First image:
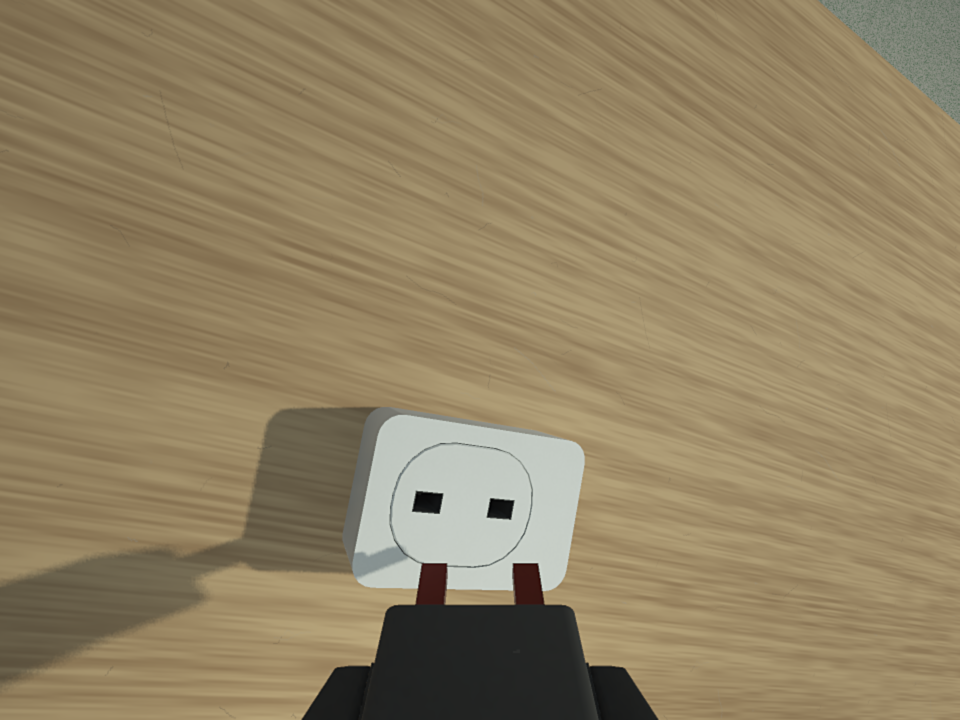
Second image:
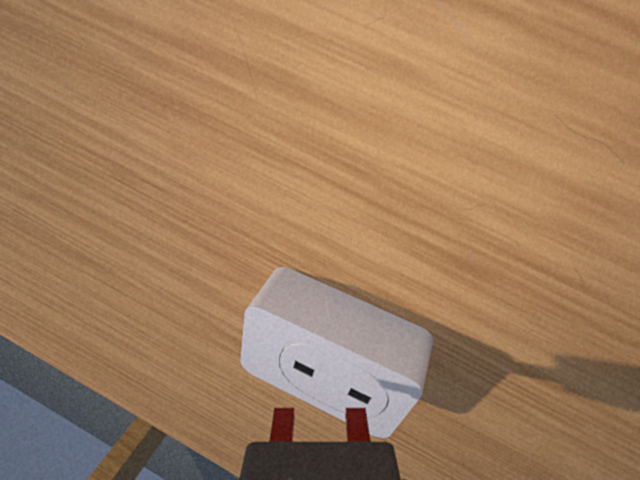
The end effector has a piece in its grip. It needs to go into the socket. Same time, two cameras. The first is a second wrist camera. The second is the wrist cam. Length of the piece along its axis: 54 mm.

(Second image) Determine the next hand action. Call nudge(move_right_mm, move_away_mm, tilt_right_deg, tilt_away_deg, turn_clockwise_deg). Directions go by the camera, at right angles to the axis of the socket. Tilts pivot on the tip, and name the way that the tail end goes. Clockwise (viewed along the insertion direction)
nudge(-0.3, 10.5, -17, 24, 15)
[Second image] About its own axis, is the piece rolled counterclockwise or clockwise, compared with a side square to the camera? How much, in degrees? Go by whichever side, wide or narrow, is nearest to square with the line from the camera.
0°
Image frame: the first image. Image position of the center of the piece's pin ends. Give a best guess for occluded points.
[480, 568]
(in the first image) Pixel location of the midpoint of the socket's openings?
[465, 505]
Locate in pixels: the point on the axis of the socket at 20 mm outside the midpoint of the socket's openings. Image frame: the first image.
[494, 529]
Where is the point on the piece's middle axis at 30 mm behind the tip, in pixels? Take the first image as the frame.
[480, 686]
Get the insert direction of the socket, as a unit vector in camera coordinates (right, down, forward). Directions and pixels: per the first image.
[-0.38, -0.01, 0.93]
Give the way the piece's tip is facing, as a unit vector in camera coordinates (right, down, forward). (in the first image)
[0.00, -0.33, 0.94]
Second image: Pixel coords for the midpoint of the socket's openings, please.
[331, 382]
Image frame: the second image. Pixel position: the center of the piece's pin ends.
[319, 411]
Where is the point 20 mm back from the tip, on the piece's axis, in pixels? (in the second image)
[319, 468]
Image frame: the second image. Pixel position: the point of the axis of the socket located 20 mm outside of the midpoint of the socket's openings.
[309, 434]
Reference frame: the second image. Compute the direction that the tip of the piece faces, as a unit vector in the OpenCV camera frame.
[0.00, -0.33, 0.94]
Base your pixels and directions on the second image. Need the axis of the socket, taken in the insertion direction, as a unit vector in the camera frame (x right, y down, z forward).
[0.38, -0.57, 0.73]
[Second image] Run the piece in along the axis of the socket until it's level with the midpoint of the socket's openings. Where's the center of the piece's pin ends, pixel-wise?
[338, 368]
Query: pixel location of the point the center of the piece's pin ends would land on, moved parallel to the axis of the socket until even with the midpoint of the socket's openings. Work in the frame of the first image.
[457, 543]
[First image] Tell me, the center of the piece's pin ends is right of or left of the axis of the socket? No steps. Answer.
Left
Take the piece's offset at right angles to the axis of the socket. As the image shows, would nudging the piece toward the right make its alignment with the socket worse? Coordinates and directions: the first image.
No
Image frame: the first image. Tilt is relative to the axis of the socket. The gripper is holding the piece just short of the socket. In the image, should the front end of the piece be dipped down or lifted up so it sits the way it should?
down
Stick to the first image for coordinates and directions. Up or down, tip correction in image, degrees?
Down 19°
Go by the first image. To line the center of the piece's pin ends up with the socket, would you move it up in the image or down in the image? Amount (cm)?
Up, 1.0 cm
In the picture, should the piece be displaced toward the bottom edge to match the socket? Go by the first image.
No
